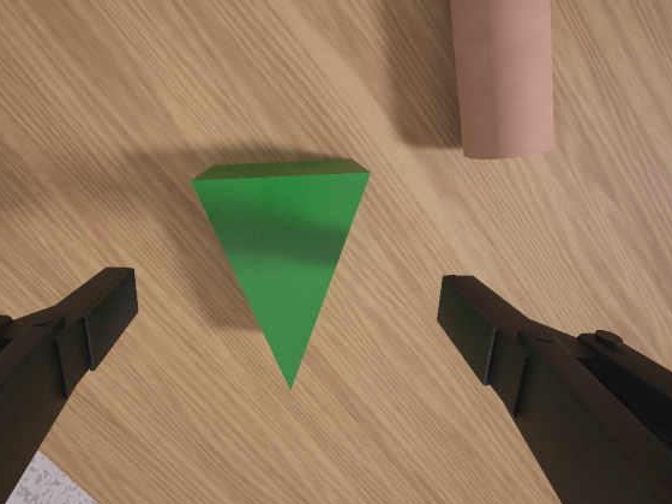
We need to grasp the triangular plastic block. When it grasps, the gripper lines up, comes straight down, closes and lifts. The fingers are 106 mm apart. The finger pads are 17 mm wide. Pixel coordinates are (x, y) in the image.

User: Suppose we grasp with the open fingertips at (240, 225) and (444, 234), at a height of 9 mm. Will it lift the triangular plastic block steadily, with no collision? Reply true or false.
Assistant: false
